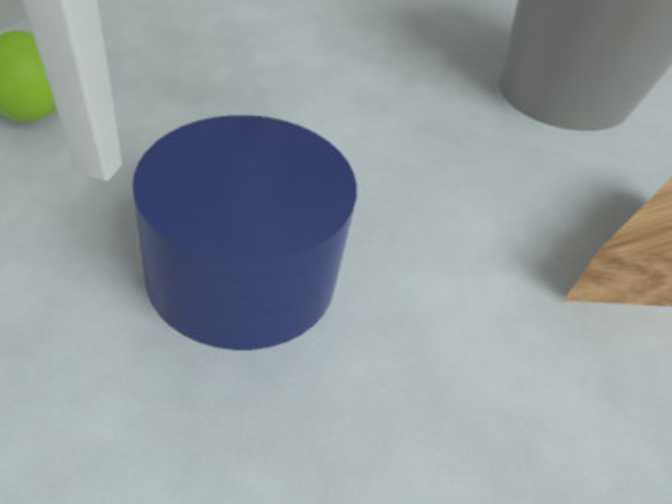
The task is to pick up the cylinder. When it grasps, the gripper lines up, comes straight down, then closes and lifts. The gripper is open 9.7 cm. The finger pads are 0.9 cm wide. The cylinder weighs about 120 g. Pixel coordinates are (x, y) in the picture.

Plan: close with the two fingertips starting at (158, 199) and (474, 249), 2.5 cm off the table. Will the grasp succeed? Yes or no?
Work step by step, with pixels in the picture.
Way in: a finger hits the cylinder at (150, 171).
Answer: No
